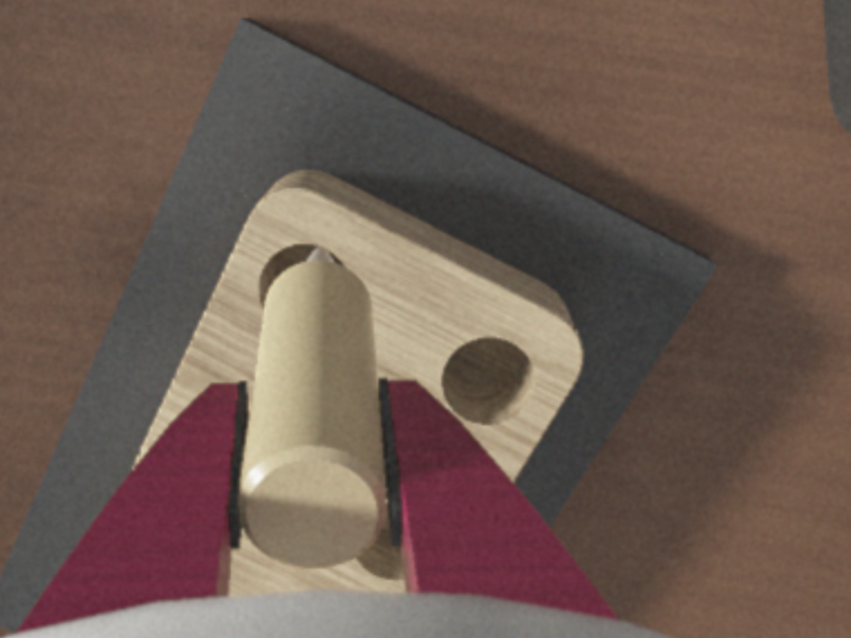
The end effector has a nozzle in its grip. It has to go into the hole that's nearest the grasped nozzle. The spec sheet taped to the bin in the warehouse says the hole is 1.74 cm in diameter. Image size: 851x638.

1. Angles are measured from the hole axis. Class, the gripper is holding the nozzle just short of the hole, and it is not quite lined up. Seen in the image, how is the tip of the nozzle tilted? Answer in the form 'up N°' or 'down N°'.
up 9°
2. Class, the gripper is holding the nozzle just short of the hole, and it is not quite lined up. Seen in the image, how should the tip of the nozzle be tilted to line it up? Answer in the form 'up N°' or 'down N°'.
down 9°
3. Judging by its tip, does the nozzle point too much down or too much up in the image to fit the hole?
up
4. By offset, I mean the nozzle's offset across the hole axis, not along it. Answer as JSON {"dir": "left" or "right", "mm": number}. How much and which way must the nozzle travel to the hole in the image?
{"dir": "left", "mm": 4.8}
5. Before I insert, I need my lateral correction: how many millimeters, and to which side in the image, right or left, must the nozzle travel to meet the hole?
4.8 mm, left
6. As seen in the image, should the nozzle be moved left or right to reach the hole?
Left
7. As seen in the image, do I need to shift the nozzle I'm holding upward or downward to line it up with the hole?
downward
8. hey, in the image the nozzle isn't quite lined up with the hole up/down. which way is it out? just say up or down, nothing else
up
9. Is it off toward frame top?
Yes
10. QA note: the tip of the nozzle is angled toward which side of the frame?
Left
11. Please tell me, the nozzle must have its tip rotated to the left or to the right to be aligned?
To the right.
